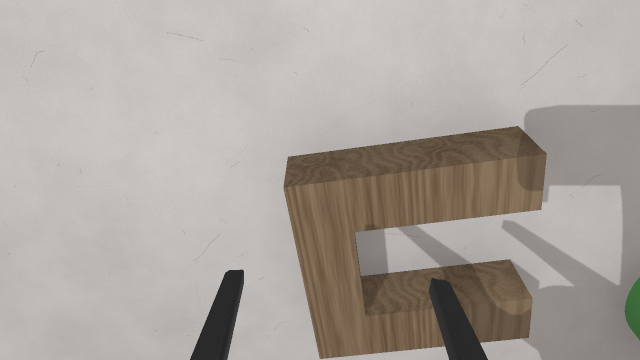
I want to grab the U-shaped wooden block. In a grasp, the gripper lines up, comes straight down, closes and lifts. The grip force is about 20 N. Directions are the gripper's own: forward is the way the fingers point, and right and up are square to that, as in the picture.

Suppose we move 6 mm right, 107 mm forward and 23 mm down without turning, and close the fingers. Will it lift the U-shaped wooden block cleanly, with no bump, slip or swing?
No.

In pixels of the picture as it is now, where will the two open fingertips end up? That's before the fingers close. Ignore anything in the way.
(286, 175) and (390, 181)

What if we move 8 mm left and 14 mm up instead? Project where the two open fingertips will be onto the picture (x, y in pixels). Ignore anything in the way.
(215, 234) and (411, 244)

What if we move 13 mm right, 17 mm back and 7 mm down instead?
(284, 341) and (485, 349)

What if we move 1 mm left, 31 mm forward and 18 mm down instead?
(253, 258) and (399, 265)
